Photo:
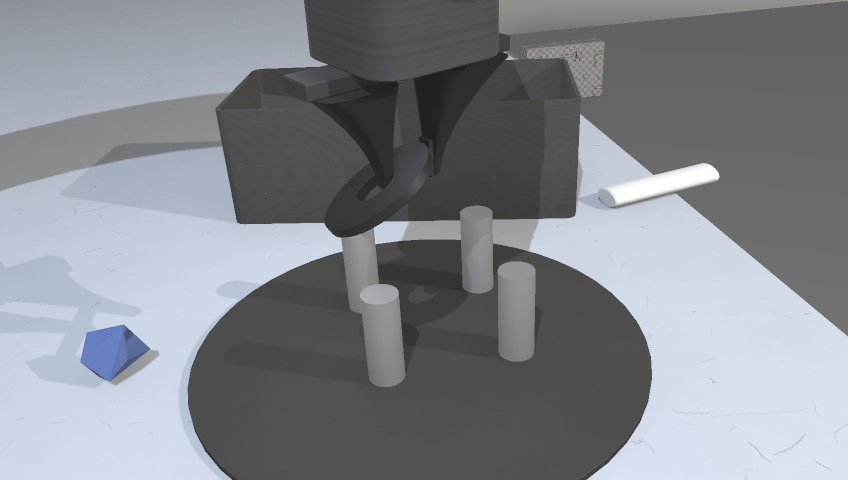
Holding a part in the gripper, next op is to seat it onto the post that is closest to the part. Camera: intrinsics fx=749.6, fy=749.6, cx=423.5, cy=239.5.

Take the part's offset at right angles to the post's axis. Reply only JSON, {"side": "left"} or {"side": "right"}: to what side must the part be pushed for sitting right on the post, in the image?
{"side": "left"}
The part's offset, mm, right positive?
4.6 mm
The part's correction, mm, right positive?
-4.6 mm
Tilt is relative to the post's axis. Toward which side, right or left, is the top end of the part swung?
left
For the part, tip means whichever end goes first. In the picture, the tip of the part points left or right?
right
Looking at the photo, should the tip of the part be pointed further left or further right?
It should be pointed further left.
